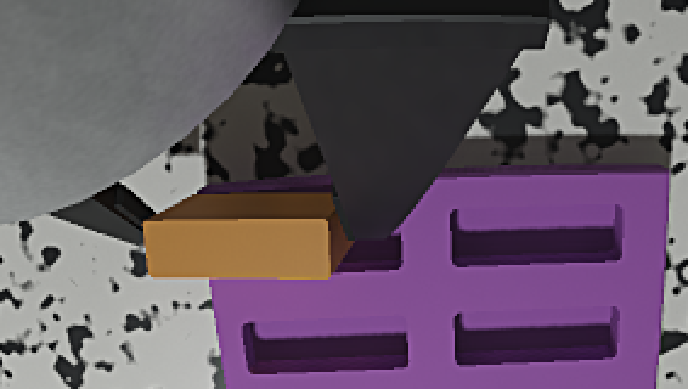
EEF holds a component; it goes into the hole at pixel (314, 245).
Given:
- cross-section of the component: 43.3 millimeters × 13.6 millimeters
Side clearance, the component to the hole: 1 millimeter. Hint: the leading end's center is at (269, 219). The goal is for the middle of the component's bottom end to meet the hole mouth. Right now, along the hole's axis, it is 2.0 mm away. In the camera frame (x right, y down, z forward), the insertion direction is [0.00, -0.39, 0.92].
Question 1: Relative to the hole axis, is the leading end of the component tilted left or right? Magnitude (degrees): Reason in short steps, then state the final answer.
Leading end at (269, 219)
20 mm back along its center line: (245, 239)
If it were straight, that would be at (252, 239)
The difference has a component of 7.1 px left
At about 4.2 px/mm, that's 7.1 / 4.2 = 1.7 mm
Its rear end leans asin(1.7 / 20) = 5° that way, so its leading end points right
Answer: Right, 5°
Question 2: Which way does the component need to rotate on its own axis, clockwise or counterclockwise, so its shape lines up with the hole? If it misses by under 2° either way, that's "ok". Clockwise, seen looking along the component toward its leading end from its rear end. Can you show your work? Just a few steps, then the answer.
Across its leading end, its midline runs from (267, 193) to (270, 245)
Matched to the hole, that would run from (266, 193) to (272, 244)
So it's rolled about 3° clockwise
Answer: Counterclockwise
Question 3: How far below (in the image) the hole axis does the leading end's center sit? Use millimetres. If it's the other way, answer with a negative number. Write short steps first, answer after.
Leading end at (269, 219), hole at (314, 245)
Gap along the axis ≈ 2.0 mm
Pushed straight in, it lands at (270, 217)
Its miss has a component of 28.9 px up in the image
Scale that way ≈ 3.76 px/mm
Offset = 28.9 / 3.76 = 7.7 mm
Answer: -7.7
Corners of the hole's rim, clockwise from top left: (226, 222), (400, 211), (403, 269), (234, 279)
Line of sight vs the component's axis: 21°
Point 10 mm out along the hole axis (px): (308, 256)
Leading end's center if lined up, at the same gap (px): (313, 247)
